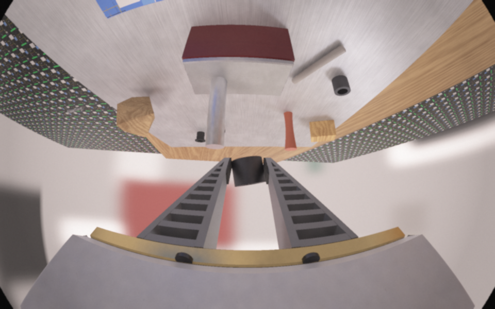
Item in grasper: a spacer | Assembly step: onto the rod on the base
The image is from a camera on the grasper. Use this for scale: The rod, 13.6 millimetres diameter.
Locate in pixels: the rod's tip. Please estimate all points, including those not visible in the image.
[214, 146]

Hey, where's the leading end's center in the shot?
[246, 159]

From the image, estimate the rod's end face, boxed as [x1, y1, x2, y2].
[205, 144, 224, 149]

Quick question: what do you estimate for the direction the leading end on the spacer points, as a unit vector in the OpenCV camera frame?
[-0.16, -0.97, 0.20]

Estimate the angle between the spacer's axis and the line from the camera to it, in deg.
80

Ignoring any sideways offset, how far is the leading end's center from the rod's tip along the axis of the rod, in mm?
8.7 mm

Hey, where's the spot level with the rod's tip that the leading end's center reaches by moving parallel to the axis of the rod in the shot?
[246, 147]

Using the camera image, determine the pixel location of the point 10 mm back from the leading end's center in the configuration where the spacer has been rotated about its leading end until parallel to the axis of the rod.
[246, 173]

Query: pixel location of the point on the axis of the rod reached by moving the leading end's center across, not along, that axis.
[214, 158]

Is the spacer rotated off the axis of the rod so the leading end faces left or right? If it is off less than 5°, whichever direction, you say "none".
Left

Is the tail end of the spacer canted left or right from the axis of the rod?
Right

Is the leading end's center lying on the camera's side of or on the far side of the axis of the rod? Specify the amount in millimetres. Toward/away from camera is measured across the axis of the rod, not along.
Hard to tell from this view: somewhere between 3.0 mm to the camera's side and 9.0 mm to the far side. I'd look again from closer, or from another side.

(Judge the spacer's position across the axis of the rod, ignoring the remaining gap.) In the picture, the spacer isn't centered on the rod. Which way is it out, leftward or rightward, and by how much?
Rightward, 22.7 mm

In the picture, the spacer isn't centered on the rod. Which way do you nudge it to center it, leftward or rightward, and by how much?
Leftward, 22.7 mm

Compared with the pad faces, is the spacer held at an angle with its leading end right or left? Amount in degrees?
9° left
